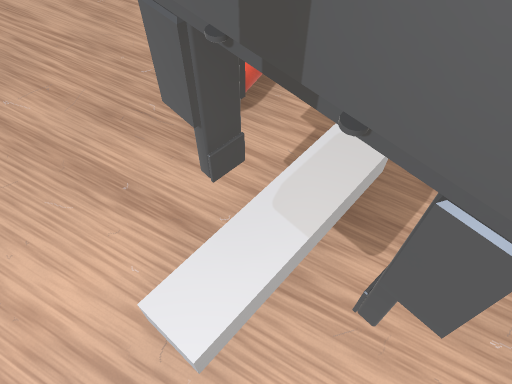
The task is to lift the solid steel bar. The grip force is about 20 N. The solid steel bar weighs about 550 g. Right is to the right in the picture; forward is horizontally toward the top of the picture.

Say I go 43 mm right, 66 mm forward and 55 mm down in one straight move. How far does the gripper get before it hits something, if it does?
About 80 mm
